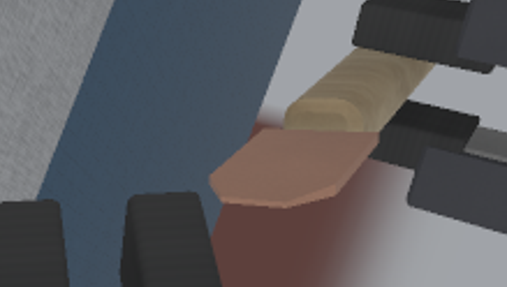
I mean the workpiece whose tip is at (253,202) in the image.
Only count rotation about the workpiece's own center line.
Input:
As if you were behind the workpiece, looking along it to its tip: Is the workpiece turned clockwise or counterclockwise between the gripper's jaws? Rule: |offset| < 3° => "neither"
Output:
clockwise
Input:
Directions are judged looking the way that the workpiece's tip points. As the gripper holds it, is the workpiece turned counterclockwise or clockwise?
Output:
clockwise
